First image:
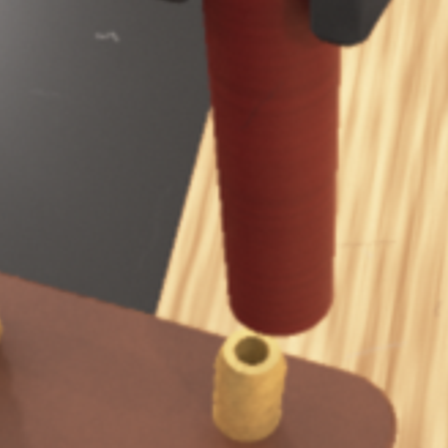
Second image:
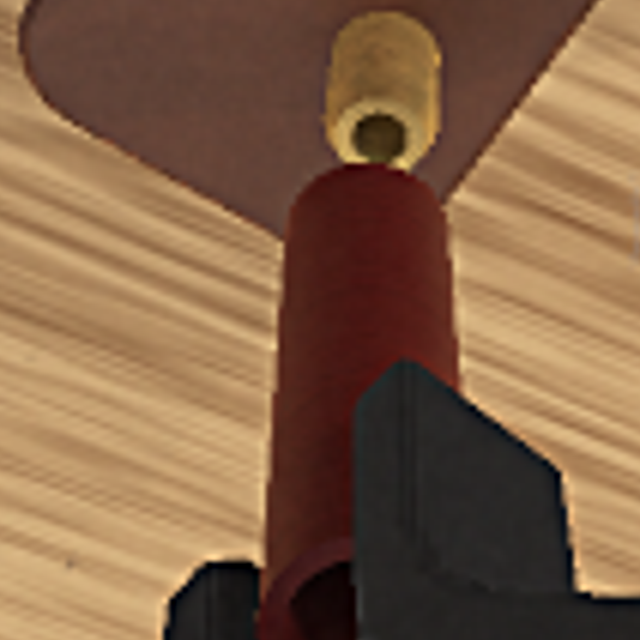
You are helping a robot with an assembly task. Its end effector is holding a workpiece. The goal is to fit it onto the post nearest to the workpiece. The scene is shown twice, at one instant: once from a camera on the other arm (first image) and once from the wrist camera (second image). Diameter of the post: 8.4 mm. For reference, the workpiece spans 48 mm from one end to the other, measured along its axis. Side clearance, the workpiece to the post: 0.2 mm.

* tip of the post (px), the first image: (251, 350)
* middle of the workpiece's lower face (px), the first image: (280, 296)
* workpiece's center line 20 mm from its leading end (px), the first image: (276, 158)
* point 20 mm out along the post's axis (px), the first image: (263, 232)
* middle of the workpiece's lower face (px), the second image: (366, 235)
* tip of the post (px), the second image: (379, 138)
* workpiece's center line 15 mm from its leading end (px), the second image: (367, 334)
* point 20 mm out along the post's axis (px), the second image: (370, 280)
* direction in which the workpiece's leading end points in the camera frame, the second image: [0.00, -0.39, 0.92]
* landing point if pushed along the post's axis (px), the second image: (371, 169)
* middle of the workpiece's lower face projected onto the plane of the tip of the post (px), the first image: (274, 350)
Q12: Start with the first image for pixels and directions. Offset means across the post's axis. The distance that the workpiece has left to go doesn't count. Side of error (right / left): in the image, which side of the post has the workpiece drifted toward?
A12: Right
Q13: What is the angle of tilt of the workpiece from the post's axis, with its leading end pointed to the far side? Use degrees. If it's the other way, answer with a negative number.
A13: 0
